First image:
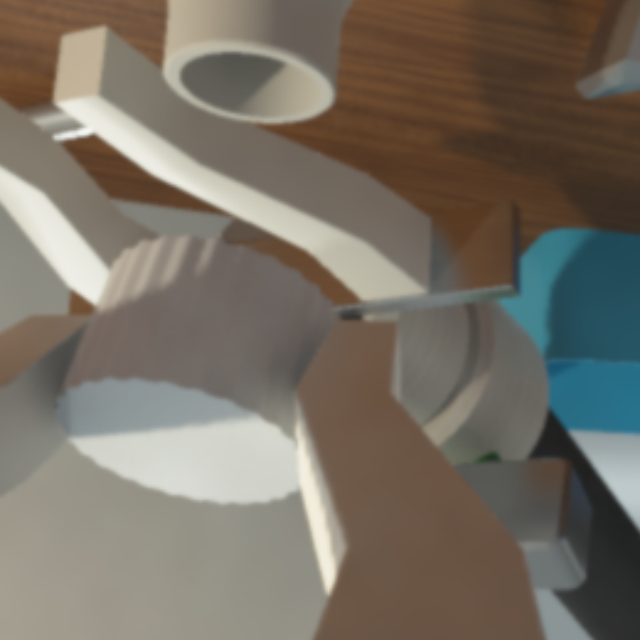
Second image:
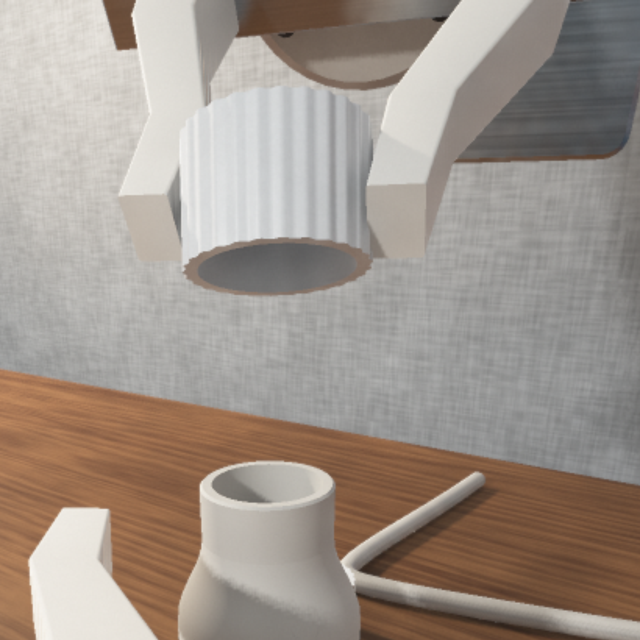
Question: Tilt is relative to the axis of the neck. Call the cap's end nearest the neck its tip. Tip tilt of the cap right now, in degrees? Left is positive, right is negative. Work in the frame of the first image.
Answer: -11°
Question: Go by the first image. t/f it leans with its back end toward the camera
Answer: true
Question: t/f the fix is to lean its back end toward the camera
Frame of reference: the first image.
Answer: false
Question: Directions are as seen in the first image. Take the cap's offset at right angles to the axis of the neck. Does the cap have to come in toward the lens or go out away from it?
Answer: out
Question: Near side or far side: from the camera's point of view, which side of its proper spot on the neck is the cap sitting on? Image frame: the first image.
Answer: Near side
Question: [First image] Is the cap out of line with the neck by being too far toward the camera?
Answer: Yes
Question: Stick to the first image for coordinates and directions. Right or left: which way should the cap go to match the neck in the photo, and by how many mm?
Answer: Right, 0.8 mm
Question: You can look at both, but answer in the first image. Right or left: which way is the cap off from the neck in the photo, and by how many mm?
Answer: Left, 0.8 mm
